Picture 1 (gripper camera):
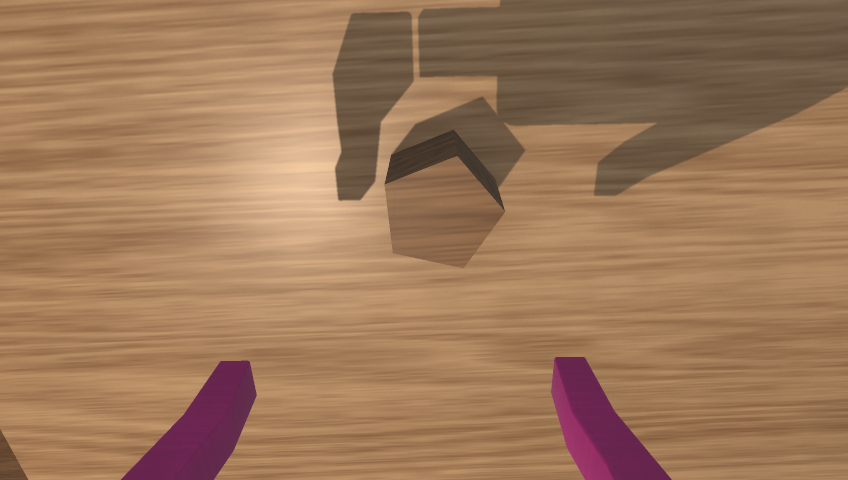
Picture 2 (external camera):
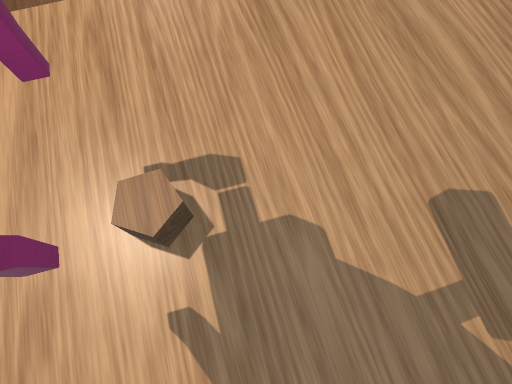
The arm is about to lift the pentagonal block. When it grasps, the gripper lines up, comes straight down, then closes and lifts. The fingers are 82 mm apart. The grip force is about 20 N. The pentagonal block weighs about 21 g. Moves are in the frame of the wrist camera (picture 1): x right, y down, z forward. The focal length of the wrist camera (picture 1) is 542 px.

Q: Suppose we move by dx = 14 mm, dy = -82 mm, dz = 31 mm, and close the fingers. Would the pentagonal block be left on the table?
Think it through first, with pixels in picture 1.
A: Open fingertips: (324, 110) and (571, 104)
Their height above the table: 16 mm
Way in: clear.
Between the pads: nothing. They close 5 mm to the side of it.
Answer: Yes.

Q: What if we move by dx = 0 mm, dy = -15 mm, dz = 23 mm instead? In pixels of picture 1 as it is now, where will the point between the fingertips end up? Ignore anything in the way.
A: (405, 311)

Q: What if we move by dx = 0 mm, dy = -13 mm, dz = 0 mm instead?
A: (402, 328)

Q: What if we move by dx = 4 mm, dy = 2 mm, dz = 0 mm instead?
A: (415, 383)

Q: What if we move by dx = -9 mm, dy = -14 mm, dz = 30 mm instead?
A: (379, 313)

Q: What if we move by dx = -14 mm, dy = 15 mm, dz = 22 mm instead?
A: (358, 407)

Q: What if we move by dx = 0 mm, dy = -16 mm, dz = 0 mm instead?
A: (402, 317)

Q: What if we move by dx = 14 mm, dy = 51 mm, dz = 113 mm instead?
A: (441, 423)
